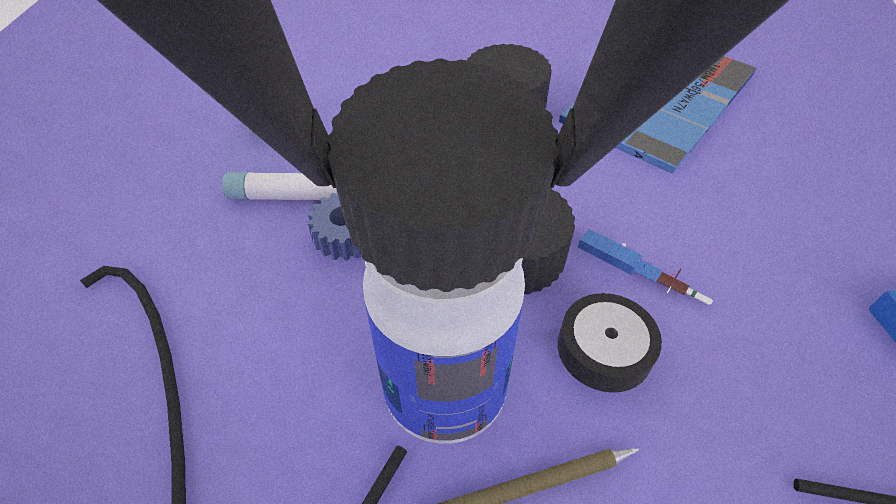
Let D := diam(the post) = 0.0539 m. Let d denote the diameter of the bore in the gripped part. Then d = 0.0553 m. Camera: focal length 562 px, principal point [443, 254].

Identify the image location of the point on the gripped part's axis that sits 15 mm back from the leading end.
[443, 173]
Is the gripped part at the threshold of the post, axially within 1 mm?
no
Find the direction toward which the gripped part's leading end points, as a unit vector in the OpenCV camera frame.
[0.00, 0.52, 0.85]
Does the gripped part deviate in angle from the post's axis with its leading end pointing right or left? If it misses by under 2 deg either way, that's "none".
none
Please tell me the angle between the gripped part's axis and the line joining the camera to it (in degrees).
37
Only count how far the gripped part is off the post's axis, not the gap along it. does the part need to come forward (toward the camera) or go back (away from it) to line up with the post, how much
back, 3 mm
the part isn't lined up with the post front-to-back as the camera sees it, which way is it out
forward, toward the camera
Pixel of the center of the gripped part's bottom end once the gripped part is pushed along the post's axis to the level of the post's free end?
[443, 242]
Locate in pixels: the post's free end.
[443, 234]
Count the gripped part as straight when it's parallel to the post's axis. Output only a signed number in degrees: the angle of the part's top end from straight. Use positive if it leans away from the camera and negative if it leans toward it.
-8
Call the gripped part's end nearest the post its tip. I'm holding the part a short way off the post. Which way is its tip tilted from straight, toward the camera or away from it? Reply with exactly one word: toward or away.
away
